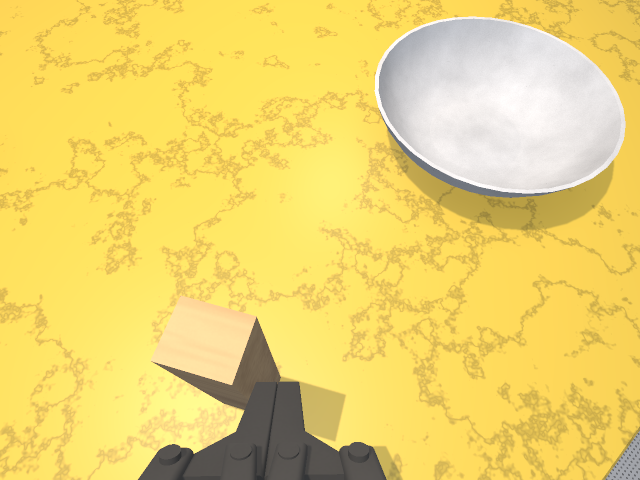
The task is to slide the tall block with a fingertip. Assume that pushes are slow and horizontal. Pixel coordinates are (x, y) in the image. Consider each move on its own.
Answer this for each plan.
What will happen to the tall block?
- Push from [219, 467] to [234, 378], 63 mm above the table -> It starts to tip over.
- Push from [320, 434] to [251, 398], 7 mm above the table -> It slides, and turns clockwise by about 40° (seen from above).
